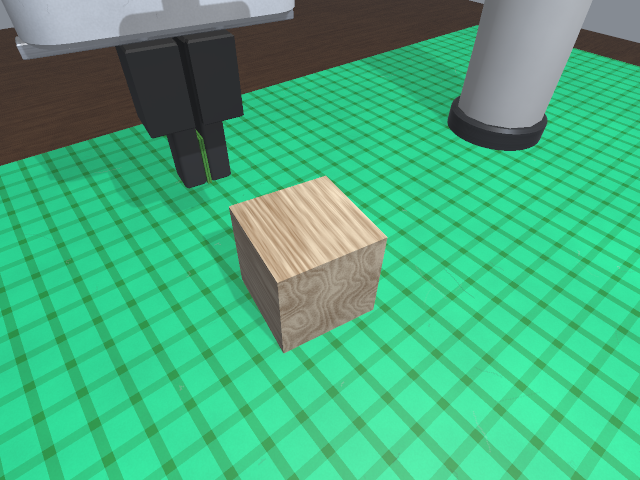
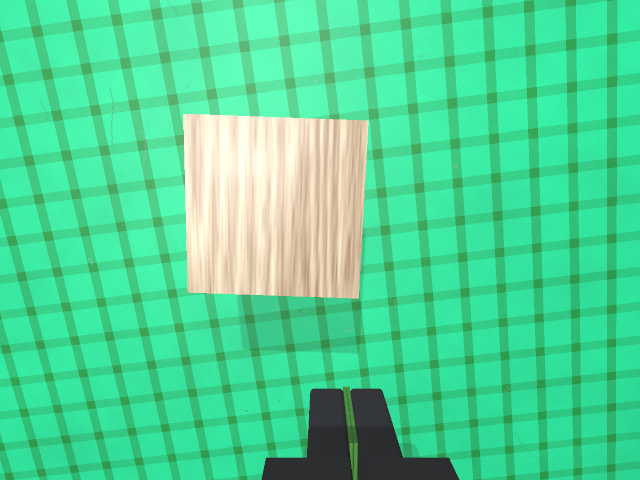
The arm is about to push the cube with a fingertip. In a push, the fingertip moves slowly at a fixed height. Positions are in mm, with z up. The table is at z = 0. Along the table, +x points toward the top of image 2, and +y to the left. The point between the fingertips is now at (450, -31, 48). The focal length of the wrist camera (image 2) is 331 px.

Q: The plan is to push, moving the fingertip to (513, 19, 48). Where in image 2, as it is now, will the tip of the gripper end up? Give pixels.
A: (216, 253)

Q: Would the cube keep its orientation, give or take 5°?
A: No

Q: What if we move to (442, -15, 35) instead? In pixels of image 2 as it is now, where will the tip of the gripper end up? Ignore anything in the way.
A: (309, 406)

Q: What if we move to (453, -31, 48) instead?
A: (347, 401)
